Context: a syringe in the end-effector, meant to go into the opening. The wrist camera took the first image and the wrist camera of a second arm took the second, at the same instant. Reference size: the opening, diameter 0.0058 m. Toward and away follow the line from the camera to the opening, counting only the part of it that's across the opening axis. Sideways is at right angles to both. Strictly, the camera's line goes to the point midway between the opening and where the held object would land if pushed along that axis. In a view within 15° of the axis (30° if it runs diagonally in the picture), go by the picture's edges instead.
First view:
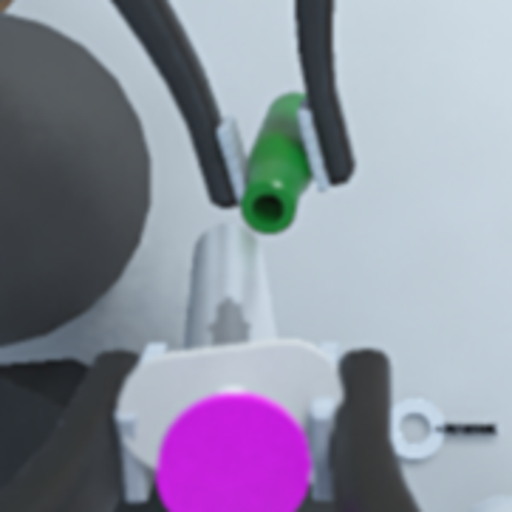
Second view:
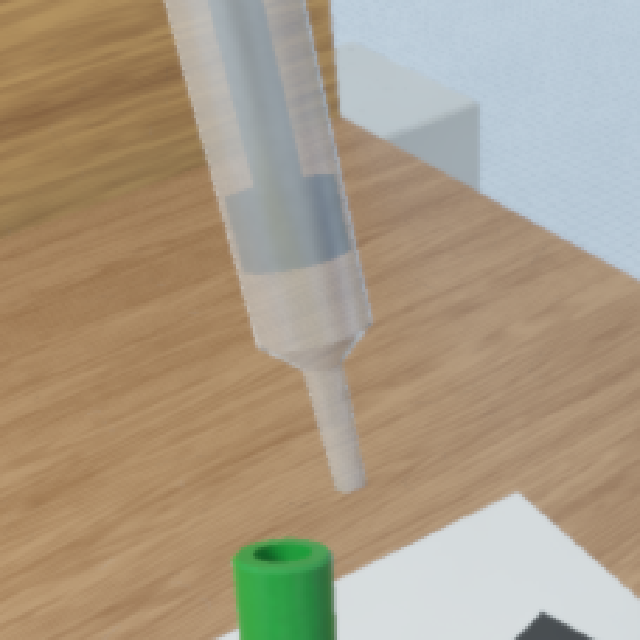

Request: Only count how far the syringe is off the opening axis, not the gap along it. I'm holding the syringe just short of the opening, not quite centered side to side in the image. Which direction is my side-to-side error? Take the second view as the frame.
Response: Rightward.
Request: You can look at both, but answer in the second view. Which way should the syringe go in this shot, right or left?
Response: It should go left.
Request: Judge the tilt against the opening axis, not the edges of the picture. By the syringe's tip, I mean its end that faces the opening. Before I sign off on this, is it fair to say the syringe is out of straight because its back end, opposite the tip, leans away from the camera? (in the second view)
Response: No
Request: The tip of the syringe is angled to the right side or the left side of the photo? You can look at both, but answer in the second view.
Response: It is angled to the right side.
